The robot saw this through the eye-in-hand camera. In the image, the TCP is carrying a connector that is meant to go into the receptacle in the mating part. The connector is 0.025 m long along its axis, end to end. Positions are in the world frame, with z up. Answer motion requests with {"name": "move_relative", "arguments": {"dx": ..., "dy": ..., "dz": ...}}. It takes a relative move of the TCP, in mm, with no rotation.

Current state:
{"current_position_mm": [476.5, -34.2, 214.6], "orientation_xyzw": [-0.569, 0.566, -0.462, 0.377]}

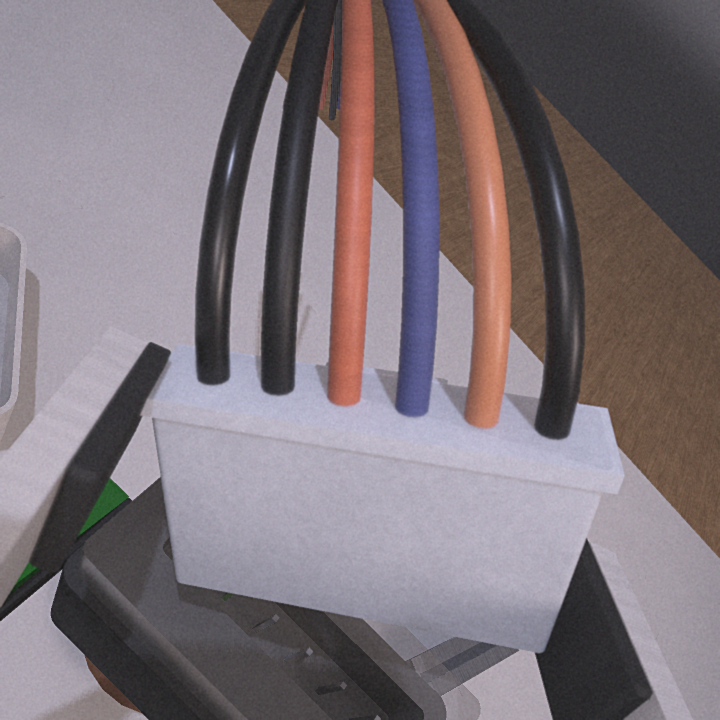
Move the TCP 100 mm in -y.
{"name": "move_relative", "arguments": {"dx": 0.0, "dy": -100.0, "dz": 0.0}}
